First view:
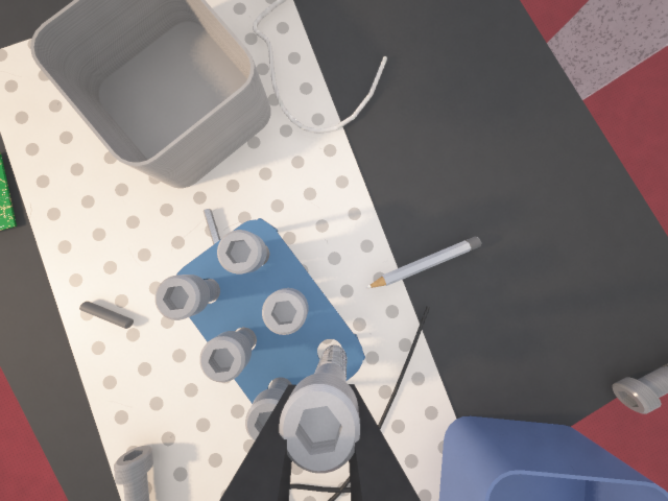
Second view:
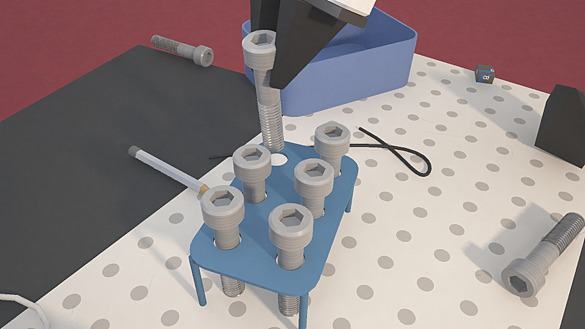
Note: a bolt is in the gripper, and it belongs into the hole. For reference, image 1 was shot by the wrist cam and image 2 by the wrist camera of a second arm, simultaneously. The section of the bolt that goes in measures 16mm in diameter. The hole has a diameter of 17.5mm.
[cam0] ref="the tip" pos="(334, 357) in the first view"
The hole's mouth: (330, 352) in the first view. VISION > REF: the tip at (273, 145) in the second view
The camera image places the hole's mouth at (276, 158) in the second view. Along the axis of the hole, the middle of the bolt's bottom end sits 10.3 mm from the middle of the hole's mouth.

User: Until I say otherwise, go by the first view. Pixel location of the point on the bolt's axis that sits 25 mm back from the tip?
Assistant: (332, 368)

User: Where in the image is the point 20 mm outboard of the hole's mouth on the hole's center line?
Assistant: (330, 363)

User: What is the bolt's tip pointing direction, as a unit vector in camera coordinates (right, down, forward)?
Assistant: [0.05, 0.17, 0.98]

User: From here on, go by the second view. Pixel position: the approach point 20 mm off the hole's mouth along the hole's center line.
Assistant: (276, 137)

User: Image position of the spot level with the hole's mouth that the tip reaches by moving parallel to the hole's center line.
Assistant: (274, 156)

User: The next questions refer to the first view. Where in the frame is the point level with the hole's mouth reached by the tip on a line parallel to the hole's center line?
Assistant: (334, 351)

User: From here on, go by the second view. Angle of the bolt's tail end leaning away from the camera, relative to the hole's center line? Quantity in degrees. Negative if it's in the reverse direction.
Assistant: -7

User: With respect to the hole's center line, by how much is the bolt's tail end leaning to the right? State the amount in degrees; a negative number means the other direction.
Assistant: -4
